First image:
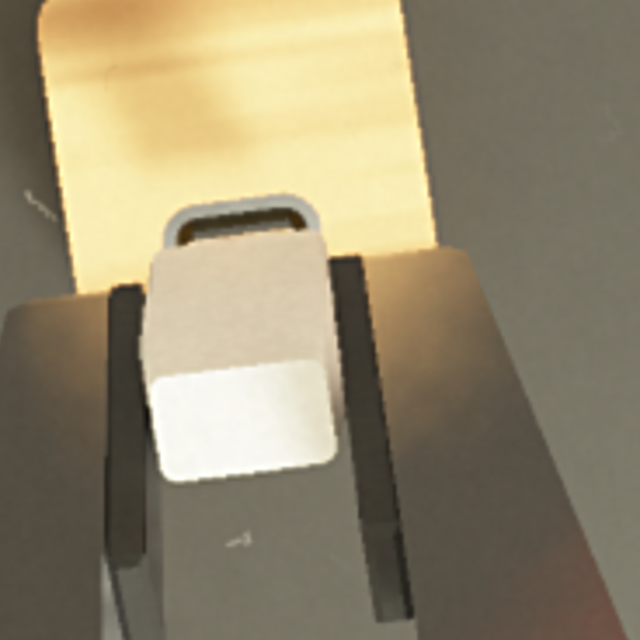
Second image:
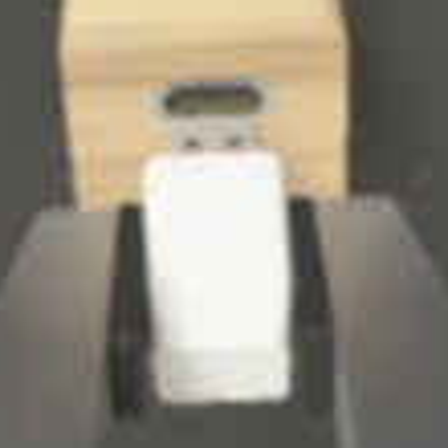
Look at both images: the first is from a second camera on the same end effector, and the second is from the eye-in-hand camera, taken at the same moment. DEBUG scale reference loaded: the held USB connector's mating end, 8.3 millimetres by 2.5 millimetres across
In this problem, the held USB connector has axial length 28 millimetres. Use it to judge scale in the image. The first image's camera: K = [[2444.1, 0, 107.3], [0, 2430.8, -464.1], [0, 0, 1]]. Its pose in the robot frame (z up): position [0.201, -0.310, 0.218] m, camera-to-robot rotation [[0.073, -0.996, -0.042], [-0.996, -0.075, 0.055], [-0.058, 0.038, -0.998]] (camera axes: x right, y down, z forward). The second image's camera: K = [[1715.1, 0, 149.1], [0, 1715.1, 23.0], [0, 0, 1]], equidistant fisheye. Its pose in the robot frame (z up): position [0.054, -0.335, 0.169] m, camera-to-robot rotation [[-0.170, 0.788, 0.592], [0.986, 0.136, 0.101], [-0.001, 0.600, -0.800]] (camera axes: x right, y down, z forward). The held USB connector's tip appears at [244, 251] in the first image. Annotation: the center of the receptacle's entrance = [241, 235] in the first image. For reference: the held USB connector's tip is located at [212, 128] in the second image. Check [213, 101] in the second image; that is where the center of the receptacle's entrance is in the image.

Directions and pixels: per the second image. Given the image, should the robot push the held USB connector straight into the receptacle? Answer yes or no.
Yes. It's lined up and straight, so guide it straight in.
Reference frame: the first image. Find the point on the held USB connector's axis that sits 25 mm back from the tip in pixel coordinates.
[243, 398]
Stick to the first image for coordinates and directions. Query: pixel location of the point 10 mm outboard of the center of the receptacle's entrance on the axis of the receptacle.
[241, 286]
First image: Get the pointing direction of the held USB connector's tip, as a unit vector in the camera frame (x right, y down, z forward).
[0.06, -0.04, 1.00]
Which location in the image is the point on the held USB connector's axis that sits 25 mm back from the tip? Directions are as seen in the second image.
[221, 344]
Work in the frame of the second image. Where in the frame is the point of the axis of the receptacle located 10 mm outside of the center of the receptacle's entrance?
[216, 178]
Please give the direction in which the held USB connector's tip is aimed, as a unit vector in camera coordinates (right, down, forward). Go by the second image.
[0.00, -0.60, 0.80]
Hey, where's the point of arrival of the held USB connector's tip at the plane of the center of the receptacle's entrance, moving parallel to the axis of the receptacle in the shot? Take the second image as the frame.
[211, 102]
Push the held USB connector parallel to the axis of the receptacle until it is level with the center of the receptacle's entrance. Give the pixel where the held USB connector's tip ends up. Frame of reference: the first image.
[244, 234]
